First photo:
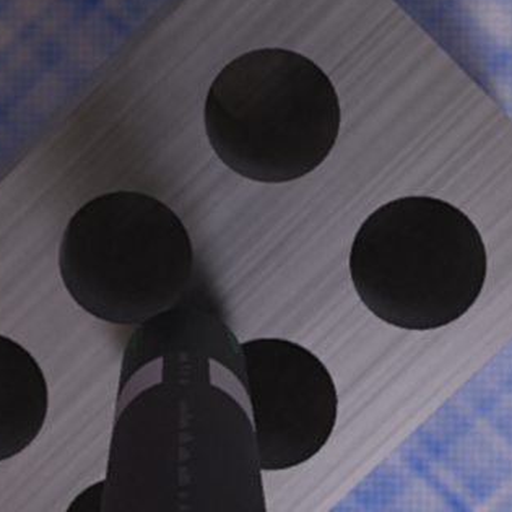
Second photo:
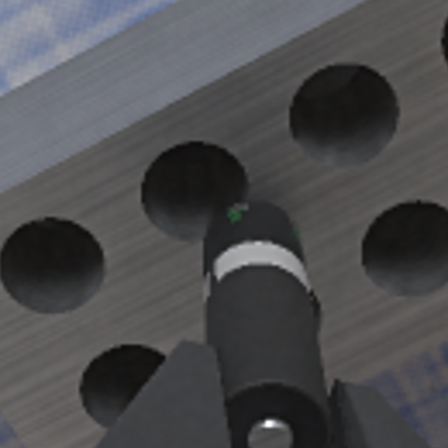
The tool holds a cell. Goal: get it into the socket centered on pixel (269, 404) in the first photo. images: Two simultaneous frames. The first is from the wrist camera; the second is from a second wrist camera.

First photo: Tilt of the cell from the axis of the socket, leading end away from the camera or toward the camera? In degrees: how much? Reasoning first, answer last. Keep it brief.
If it were straight, the cell would be seen about 24° from end-on
It's seen about 22° from end-on
Its back end leans 24 - 22 = 2° toward the camera, so its leading end points away from the camera
So: Away, 2°

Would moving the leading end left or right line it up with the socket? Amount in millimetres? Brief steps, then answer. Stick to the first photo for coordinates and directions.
Leading end at [183, 369], socket at [269, 404]
Gap along the axis ≈ 2.1 mm
Pushed straight in, it lands at [184, 361]
Its miss has a component of 85.9 px left
Scale that way ≈ 8.6 px/mm
Offset = 85.9 / 8.6 = 10.0 mm
So: Right, 10.0 mm

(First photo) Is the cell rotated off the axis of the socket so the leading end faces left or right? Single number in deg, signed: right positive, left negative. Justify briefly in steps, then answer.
Leading end at [183, 369]
20 mm back along its center line: [183, 450]
If it were straight, that would be at [175, 458]
The difference has a component of 8.6 px right
At about 10.32 px/mm, that's 8.6 / 10.32 = 0.8 mm
Its back end leans asin(0.8 / 20) = 2° that way, so its leading end points left
So: -2

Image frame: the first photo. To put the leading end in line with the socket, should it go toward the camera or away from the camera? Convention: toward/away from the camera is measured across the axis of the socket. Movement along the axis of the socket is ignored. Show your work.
The first photo: leading end at [183, 369], socket at [269, 404]
The second photo: leading end at [252, 244], socket at [195, 192]
Let g be the gap along the axis, d the offset away from the first photo's camera, and s the offset to the right in the first photo
s ≈ -10.0 mm
In the first photo it looks -4.2 mm out along the axis: 0.43 g + 0.9 d + 0.07 s = -4.2
In the second photo it looks 8.7 mm out along the axis: 0.38 g - 0.84 d - 0.39 s = 8.7
Solving: g = 2.0 mm, d = -4.8 mm
So: Away
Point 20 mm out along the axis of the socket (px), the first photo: [277, 497]
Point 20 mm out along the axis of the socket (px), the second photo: [203, 250]
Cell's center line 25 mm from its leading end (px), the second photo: [260, 328]
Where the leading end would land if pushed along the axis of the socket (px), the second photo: [251, 238]

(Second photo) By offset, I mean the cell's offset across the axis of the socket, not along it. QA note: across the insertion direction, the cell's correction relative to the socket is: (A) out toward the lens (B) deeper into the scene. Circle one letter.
A
